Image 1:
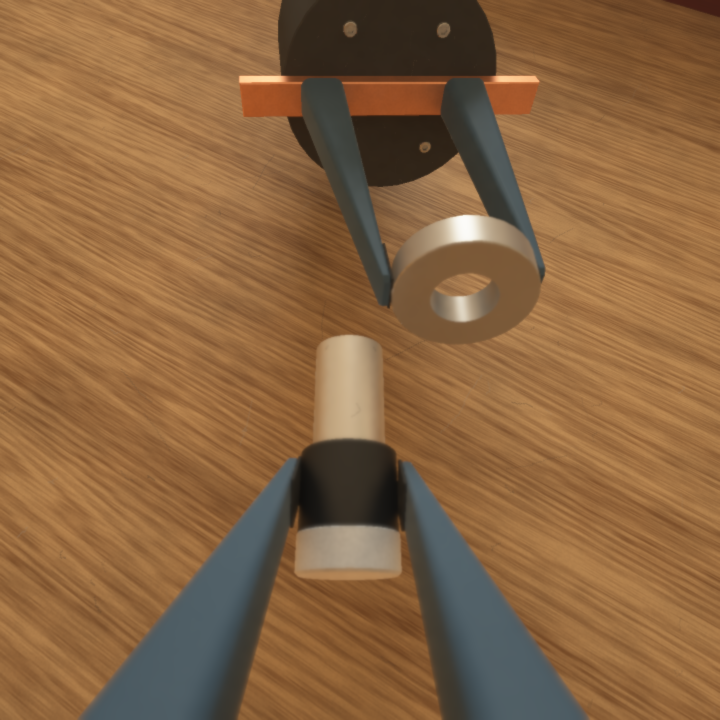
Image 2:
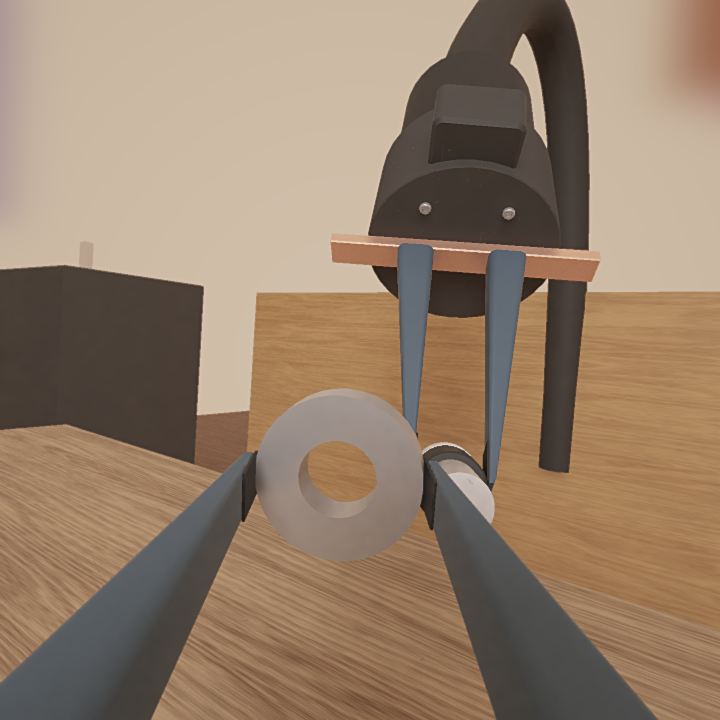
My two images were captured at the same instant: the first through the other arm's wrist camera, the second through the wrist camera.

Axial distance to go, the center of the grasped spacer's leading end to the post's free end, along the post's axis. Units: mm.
11.1 mm
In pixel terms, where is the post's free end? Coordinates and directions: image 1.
(349, 351)
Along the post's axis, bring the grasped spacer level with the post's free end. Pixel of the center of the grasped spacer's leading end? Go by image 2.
(349, 460)
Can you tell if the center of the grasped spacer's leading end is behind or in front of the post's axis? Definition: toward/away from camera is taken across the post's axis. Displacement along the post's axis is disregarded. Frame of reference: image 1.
In front
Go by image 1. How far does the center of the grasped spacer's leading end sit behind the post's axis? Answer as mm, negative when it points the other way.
-4.2
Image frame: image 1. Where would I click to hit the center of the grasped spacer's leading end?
(464, 298)
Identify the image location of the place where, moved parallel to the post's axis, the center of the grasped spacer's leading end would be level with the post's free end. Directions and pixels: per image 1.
(469, 337)
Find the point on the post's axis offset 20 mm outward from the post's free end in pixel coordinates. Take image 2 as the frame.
(470, 526)
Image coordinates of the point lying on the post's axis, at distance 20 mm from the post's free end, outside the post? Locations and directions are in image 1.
(350, 286)
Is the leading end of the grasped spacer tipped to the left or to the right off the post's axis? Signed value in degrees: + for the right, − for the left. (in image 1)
0
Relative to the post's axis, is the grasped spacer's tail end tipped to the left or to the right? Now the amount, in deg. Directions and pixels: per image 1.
0°
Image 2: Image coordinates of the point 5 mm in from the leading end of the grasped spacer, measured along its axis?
(340, 473)
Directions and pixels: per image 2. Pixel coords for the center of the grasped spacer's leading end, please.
(344, 466)
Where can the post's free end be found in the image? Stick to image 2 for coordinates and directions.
(460, 506)
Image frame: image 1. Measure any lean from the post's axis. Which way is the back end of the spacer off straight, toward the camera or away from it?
Away from the camera, by 11°.
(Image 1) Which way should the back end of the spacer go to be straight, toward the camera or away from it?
Toward the camera, by 11°.
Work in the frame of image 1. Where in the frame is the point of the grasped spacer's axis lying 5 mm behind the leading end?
(462, 284)
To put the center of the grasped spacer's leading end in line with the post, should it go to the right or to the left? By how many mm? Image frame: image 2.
28.0 mm right
